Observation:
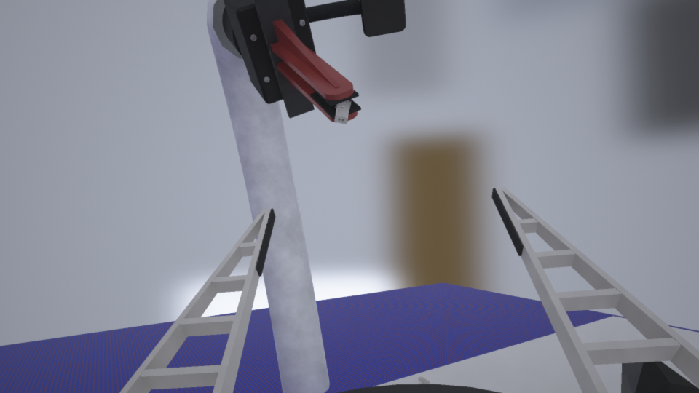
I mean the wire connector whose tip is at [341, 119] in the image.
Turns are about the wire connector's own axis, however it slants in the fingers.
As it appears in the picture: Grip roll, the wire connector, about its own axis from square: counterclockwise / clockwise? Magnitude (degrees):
clockwise, 20 degrees
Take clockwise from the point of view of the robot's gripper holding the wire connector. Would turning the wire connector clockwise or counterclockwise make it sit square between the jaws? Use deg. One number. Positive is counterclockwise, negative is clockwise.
-20
